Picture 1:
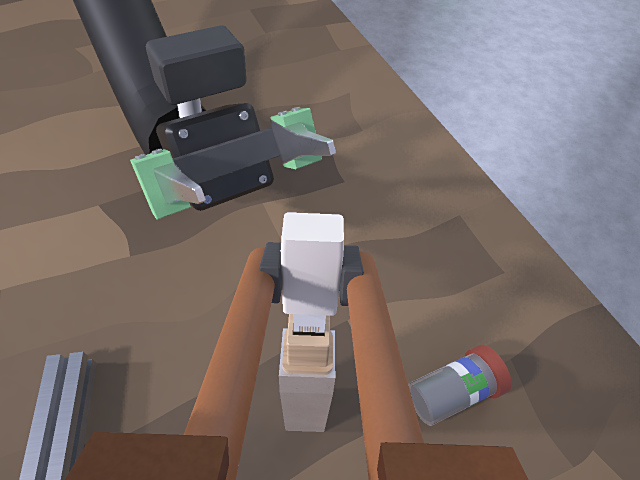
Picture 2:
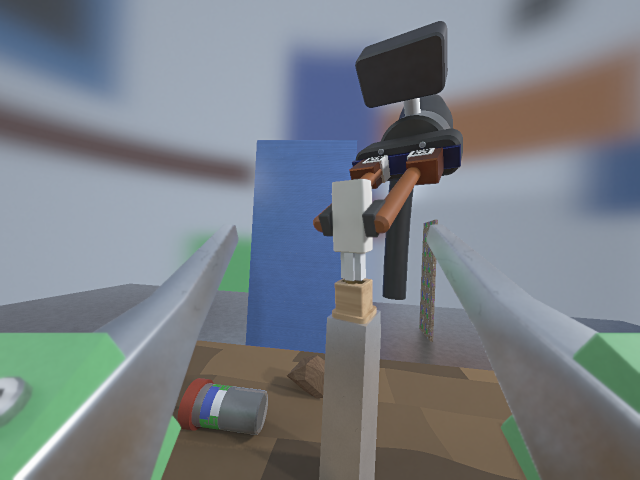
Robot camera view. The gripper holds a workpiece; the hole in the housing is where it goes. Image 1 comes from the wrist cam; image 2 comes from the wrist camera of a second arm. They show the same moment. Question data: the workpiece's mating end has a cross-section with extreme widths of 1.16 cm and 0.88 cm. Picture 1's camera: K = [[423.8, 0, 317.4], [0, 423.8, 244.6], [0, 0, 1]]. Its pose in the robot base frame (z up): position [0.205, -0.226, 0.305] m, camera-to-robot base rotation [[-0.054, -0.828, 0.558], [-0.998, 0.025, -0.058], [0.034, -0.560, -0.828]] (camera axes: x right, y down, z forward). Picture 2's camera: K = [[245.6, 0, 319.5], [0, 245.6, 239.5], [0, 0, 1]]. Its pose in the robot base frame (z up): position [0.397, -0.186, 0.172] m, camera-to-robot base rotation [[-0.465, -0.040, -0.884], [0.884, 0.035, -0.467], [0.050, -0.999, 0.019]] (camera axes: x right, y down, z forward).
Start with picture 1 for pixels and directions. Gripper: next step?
It's lined up and straight, so guide it straight in.
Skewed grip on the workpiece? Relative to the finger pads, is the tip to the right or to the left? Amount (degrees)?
0°
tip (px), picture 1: (309, 324)
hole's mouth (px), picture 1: (309, 327)
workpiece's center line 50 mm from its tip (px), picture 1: (313, 230)
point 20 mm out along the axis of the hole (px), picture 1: (310, 295)
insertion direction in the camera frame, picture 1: [-0.04, 0.69, 0.73]
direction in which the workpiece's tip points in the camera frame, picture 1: [-0.04, 0.69, 0.73]
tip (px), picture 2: (353, 278)
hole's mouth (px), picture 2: (353, 281)
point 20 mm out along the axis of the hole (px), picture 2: (352, 244)
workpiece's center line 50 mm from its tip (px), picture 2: (351, 184)
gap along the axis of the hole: 2 mm
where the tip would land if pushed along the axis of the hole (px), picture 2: (353, 281)
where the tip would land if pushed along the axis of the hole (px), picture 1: (309, 327)
